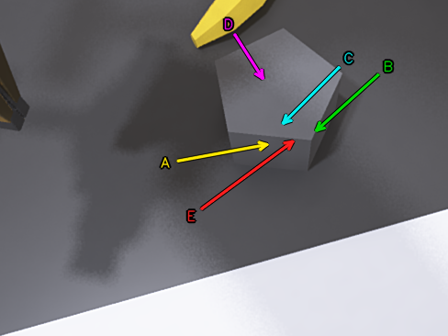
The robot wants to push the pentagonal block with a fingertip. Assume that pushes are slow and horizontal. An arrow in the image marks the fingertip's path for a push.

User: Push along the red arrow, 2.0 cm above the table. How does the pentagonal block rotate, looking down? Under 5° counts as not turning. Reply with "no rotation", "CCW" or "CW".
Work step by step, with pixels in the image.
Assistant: The push goes from [201, 208] to [292, 141].
In the image, it goes mostly right.
The center of mass is at [276, 104].
The push's line passes below the center of mass.
Pushing right, below the center of mass, turns it counterclockwise.
Answer: CCW
